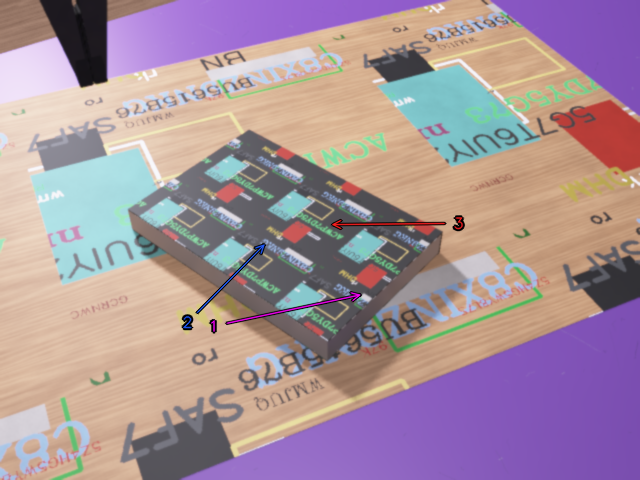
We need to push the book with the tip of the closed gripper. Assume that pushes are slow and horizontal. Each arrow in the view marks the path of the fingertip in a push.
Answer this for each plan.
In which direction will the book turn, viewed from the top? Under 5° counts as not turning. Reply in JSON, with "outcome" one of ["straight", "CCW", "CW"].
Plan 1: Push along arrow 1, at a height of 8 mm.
{"outcome": "CCW"}
